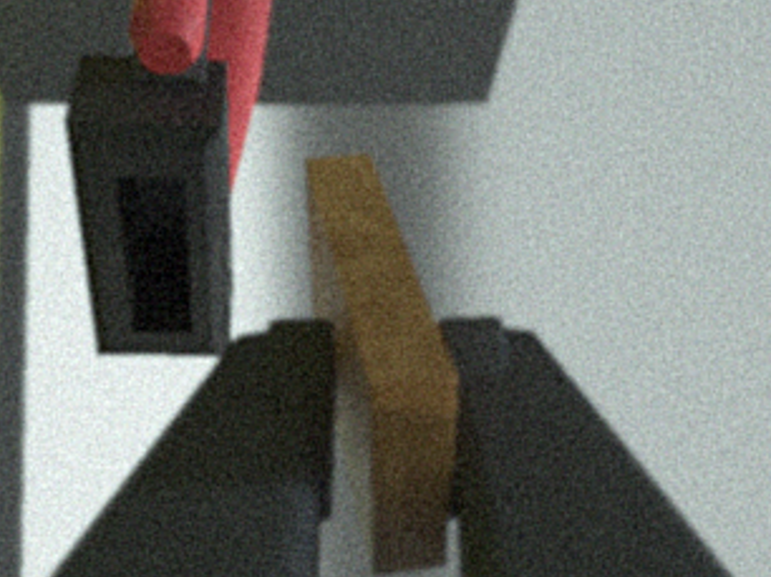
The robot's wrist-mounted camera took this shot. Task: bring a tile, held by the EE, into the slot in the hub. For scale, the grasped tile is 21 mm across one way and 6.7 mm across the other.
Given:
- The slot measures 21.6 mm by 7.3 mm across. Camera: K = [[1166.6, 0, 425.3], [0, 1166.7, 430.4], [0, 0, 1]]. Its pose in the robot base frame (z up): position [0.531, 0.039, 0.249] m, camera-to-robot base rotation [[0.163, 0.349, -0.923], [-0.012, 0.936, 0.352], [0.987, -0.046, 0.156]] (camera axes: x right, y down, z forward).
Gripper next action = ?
Swing the tile's rear end 6.4° to the left and 6.3° further from the camera, pivoting on its tip. Turn it 3.4° clockwise, as seen from its rear end. Move the tile 20 mm to the left and 9 mm further from the camera. Then slide it straight in.
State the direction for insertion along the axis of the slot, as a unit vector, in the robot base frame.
[-0.91, -0.41, 0.06]
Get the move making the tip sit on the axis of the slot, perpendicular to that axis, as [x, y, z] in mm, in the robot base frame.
[-4.2, 6.5, -20.1]
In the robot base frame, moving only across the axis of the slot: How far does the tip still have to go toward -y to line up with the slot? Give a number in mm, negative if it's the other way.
-6
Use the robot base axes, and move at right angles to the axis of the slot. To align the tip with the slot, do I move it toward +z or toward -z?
-z
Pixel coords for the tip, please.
[339, 246]
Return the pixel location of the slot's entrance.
[156, 260]
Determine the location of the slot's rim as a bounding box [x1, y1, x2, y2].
[114, 176, 194, 334]
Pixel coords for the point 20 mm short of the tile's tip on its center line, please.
[373, 355]
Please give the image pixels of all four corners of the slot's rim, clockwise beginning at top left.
[114, 176], [184, 178], [194, 334], [131, 333]
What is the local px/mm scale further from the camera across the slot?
7.2
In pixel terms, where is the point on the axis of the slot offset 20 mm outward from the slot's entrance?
[141, 379]
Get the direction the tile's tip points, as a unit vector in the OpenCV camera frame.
[-0.21, -0.62, 0.75]
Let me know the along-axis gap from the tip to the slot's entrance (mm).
8
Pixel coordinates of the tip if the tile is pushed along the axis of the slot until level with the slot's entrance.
[337, 206]
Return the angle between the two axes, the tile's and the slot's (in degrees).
9.0
